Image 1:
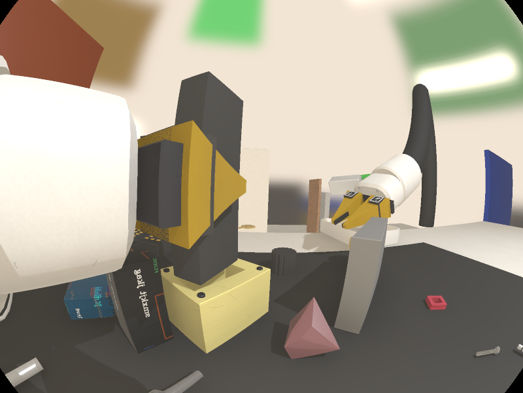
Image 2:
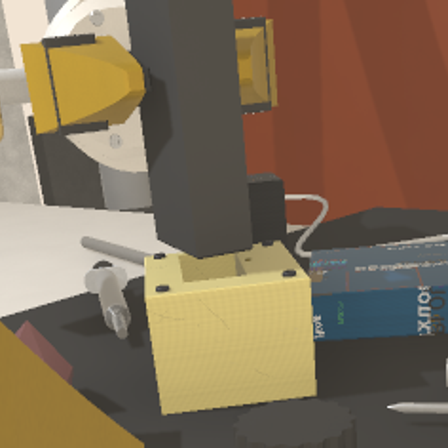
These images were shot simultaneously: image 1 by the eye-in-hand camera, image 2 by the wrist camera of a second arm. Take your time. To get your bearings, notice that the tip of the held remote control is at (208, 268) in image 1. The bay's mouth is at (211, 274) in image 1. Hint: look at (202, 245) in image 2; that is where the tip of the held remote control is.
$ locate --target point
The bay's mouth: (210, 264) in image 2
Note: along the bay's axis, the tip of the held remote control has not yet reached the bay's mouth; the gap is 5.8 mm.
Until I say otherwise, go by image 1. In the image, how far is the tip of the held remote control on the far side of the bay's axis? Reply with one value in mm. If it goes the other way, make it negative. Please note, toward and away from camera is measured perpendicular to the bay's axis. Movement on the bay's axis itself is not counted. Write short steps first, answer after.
Image 1: leading end at (208, 268), bay at (211, 274)
Image 2: leading end at (202, 245), bay at (210, 264)
Let g be the gap along the axis, d the offset away from image 1's camera, and s the offset to the right in image 1
s ≈ -1.8 mm
In image 1 it looks 3.6 mm out along the axis: 0.9 g + 0.44 d = 3.6
In image 2 it looks -1.8 mm across the axis (right is positive): 0.81 d - 0.58 s = -1.8
Solving: g = 5.7 mm, d = -3.5 mm
Answer: -3.5
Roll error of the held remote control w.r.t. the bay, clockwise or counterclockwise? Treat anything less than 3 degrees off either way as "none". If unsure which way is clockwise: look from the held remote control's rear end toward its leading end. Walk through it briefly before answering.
Across its leading end, its midline runs from (197, 265) to (220, 271)
Matched to the bay, that would run from (200, 264) to (218, 273)
So it's rolled about 17° counterclockwise
Answer: counterclockwise
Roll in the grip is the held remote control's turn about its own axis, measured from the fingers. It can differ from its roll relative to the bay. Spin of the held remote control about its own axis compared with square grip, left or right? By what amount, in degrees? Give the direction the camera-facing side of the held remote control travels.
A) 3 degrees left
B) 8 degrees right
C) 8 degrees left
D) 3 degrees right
B
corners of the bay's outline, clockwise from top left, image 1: (175, 277), (225, 261), (245, 269), (193, 291)
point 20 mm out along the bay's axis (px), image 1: (210, 245)
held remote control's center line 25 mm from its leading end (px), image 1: (207, 229)
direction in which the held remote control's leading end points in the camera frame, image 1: [-0.04, 1.00, 0.05]
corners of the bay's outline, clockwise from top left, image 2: (178, 255), (233, 249), (247, 275), (183, 282)
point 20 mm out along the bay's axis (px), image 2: (203, 201)
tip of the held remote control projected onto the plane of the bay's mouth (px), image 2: (204, 263)
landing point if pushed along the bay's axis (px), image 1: (209, 276)
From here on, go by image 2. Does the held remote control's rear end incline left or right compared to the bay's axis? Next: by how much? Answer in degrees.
0 degrees
